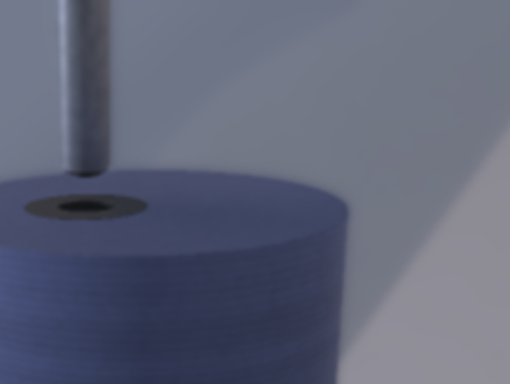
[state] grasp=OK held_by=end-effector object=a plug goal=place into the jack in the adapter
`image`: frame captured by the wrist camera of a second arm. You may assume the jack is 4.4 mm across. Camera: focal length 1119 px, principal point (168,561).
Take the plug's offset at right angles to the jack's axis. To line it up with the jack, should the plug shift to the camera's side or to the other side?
the camera's side
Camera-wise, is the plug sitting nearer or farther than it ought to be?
farther
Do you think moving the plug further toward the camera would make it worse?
No
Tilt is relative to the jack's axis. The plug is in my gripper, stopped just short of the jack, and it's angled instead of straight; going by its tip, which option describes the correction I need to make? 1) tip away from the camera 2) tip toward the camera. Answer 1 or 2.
2
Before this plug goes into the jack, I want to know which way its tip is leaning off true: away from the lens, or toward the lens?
Away from the lens
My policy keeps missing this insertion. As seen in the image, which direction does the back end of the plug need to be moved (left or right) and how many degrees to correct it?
Left, 2 degrees
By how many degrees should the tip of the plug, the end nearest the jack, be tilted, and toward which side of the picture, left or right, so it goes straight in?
2° to the right
